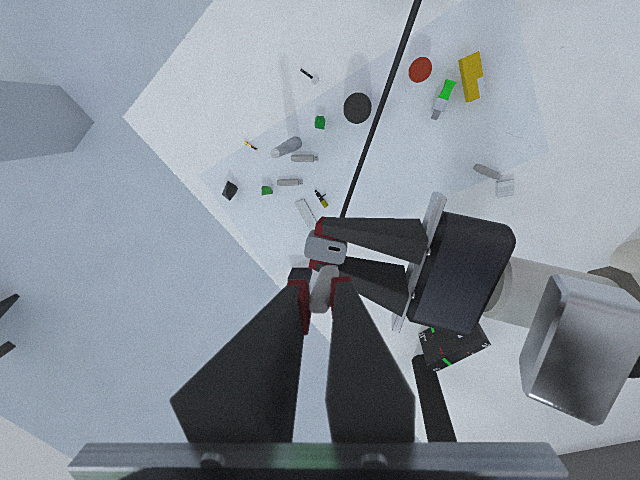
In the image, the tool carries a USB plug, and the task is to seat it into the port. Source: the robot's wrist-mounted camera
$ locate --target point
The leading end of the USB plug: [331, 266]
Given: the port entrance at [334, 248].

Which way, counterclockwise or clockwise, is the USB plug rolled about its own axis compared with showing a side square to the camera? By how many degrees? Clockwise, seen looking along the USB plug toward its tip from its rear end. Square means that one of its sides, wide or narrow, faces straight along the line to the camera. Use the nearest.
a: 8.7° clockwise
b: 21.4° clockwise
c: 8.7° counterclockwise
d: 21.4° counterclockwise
d
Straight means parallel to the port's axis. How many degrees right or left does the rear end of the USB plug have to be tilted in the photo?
3.3° right.
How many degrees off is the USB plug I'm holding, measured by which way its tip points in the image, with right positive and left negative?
3.3°
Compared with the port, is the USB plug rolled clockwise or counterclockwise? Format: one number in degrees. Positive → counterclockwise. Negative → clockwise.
+16.2
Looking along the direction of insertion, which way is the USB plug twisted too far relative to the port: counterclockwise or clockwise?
counterclockwise
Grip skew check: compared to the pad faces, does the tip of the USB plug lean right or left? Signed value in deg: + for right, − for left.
+6.0
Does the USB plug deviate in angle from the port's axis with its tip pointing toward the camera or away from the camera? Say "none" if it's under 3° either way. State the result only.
none
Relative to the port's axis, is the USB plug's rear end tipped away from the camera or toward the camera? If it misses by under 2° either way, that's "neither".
neither
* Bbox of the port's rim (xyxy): [328, 246, 340, 251]
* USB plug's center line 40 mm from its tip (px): [319, 304]
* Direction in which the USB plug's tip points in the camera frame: [0.18, -0.35, 0.92]
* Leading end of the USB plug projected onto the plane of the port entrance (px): [334, 248]
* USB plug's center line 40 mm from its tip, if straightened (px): [324, 305]
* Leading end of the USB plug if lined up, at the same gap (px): [330, 266]
